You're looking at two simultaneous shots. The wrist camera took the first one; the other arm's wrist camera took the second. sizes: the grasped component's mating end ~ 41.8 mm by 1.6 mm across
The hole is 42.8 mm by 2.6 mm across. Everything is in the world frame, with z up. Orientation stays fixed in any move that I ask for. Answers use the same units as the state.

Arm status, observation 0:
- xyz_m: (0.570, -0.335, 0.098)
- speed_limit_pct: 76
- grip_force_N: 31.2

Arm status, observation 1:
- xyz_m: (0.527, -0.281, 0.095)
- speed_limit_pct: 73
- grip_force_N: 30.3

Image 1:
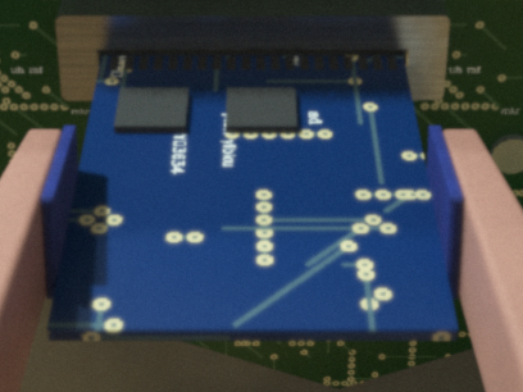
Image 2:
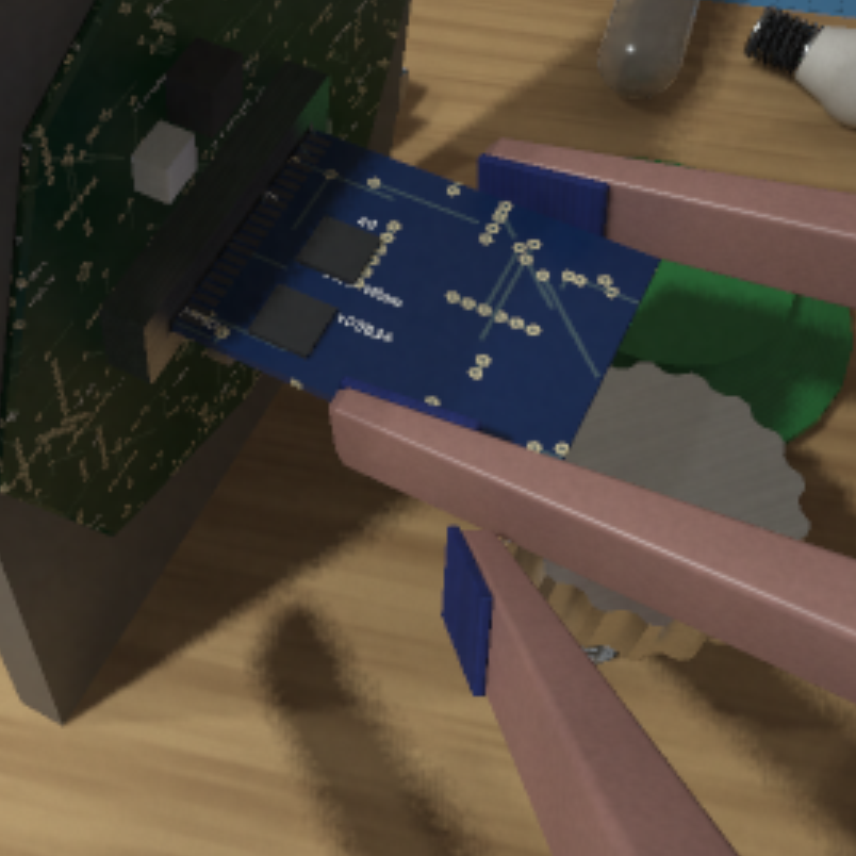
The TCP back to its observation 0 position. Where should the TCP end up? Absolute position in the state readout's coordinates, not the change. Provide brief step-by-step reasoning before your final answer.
Now at (0.527, -0.281, 0.095)
Move by (0.043, -0.054, 0.003)
x: 0.527 + 0.043 = 0.570
y: -0.281 - 0.054 = -0.335
z: 0.095 + 0.003 = 0.098
=> (0.570, -0.335, 0.098)
